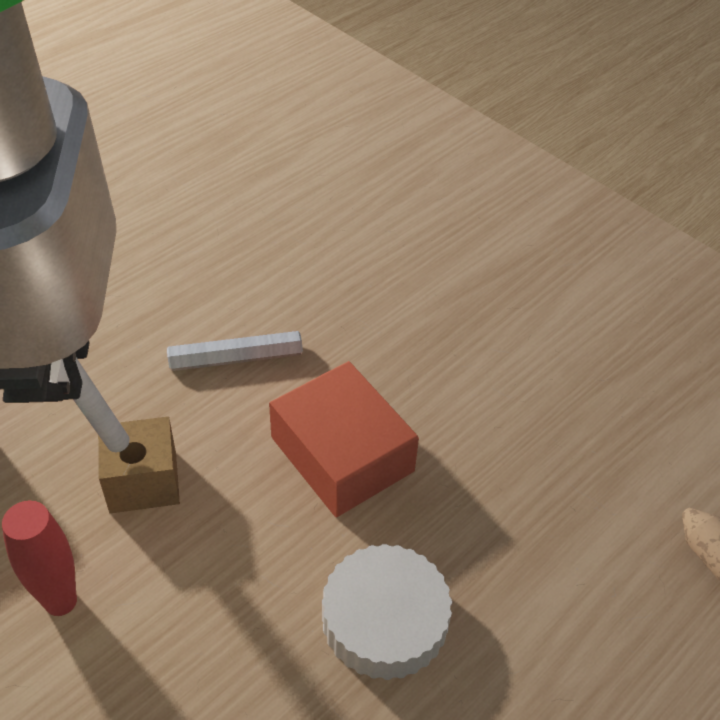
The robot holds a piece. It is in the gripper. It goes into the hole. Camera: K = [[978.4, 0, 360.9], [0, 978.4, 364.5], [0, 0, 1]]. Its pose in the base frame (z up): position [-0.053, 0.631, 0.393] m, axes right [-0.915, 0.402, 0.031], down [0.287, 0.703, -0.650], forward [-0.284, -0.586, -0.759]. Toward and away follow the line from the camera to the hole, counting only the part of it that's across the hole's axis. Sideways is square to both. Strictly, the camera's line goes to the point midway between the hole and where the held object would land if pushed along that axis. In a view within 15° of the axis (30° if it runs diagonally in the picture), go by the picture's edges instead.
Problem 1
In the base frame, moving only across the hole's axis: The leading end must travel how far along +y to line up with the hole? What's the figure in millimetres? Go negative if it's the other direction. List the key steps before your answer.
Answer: Move right ≈ 5.0 mm, along [-1.00, 0.06, 0.00]
Move farther from the camera ≈ -1.9 mm, along [-0.06, -1.00, 0.00]
y: 5.0 × 0.06 + -1.9 × -1.0 = 2.2 mm
Final answer: 2.2
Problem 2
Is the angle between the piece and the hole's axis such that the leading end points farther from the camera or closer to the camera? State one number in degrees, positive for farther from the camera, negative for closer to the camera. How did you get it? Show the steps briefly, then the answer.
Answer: Leading end at (118, 441)
30 mm back along its center line: (94, 407)
If it were straight, that would be at (106, 399)
The difference has a component of 3.2 px closer to the camera
At about 1.82 px/mm, that's 3.2 / 1.82 = 1.8 mm
Its top leans asin(1.8 / 30) = 3° that way, so its leading end points farther from the camera
Final answer: 3
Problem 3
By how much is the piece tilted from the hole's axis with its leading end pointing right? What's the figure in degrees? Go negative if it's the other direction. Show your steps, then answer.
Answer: Leading end at (118, 441)
30 mm back along its center line: (94, 407)
If it were straight, that would be at (106, 399)
The difference has a component of 14.1 px left
At about 2.46 px/mm, that's 14.1 / 2.46 = 5.7 mm
Its top leans asin(5.7 / 30) = 11° that way, so its leading end points right
Final answer: 11
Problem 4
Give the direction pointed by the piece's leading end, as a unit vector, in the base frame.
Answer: [-0.19, -0.05, -0.98]
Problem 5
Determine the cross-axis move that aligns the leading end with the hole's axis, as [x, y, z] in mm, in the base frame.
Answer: [-4.9, 2.2, 0.0]
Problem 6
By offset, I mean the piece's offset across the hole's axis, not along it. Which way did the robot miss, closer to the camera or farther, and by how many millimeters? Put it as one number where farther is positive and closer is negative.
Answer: +1.9 mm
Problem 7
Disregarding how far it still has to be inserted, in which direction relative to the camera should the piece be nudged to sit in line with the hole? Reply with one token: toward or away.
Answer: toward
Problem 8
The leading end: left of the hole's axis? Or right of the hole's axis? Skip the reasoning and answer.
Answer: left
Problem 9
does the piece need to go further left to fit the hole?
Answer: no
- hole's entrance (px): (132, 452)
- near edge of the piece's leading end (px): (120, 451)
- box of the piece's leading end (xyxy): [106, 431, 129, 452]
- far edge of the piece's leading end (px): (115, 432)
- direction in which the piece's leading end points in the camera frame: [0.13, 0.55, 0.83]
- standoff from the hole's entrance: 8.2 mm
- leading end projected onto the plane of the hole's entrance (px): (120, 452)
